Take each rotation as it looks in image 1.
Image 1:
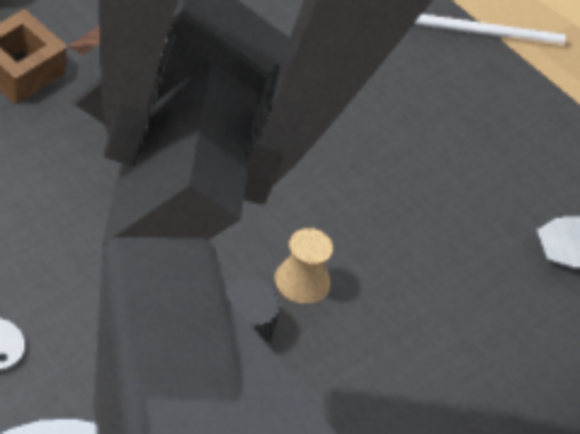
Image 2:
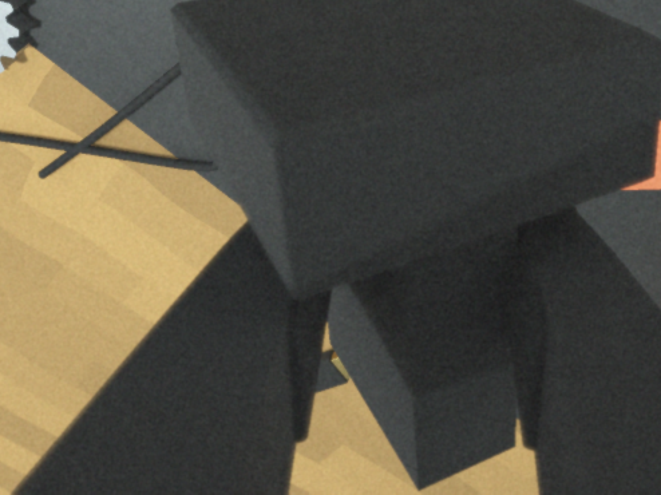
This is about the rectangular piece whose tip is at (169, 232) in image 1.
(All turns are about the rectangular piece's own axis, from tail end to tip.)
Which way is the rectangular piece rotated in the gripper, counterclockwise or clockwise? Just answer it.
clockwise
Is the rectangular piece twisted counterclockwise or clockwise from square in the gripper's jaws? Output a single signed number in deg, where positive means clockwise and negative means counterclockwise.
27.8
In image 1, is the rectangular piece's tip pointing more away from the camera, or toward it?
toward
